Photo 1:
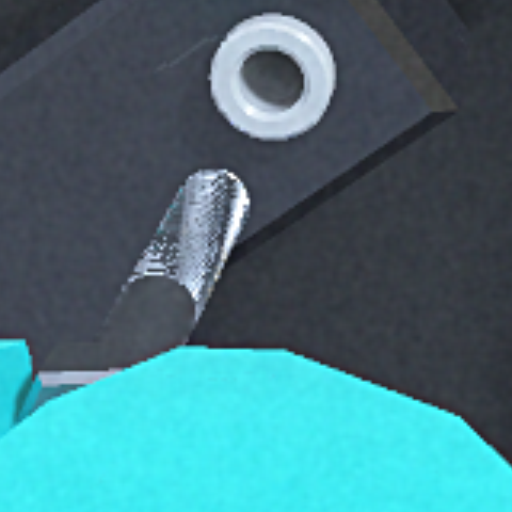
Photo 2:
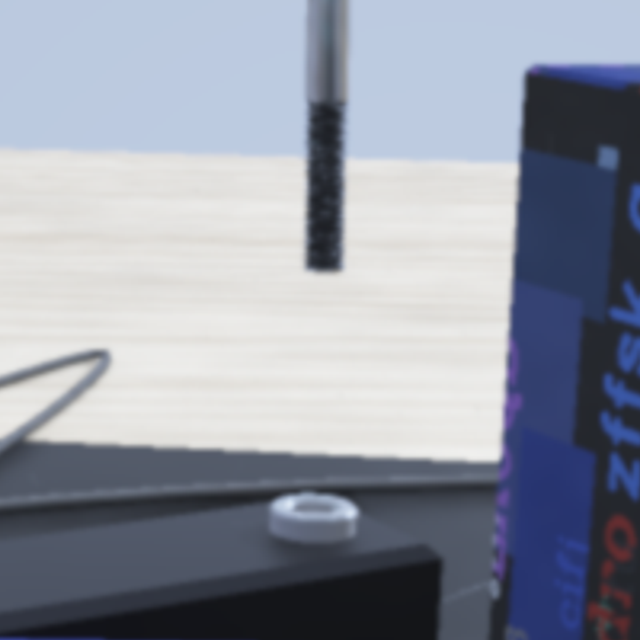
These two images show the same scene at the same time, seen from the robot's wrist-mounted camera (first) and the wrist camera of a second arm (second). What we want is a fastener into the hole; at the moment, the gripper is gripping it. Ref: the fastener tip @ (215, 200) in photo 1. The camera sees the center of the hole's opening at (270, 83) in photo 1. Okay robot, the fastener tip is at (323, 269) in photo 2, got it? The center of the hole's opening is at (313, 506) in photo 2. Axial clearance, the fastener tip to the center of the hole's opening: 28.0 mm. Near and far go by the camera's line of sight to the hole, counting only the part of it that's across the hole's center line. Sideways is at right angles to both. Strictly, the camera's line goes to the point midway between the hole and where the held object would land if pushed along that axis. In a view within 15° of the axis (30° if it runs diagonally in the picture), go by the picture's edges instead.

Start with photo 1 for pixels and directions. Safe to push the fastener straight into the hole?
Yes. It's lined up and straight, so push it straight in.
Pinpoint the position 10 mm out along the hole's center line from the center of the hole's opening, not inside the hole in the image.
(252, 120)
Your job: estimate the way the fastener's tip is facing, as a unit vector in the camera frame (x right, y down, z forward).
[0.06, -0.38, 0.92]
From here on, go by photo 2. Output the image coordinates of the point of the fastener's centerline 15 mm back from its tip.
(326, 137)
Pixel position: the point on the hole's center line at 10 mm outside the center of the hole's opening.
(316, 423)
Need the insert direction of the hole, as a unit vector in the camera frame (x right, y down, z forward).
[-0.05, 0.96, 0.27]
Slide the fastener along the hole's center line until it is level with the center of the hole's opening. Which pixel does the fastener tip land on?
(314, 506)
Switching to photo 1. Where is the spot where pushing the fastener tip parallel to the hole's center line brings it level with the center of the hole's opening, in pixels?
(271, 83)
